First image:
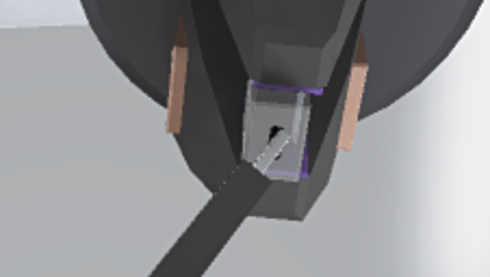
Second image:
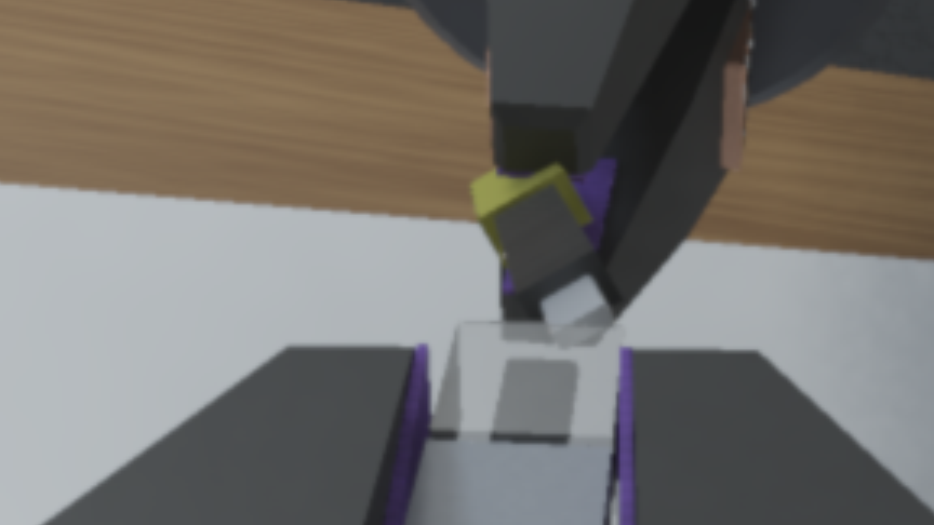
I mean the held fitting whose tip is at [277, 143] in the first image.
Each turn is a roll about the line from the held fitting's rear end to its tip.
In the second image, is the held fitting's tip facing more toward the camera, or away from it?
toward
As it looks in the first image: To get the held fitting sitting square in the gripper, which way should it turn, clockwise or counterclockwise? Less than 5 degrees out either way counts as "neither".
counterclockwise
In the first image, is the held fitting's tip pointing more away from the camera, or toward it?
away
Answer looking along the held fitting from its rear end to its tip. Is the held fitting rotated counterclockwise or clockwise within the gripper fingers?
clockwise
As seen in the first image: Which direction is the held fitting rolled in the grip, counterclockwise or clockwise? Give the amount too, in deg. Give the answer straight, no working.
26 degrees clockwise
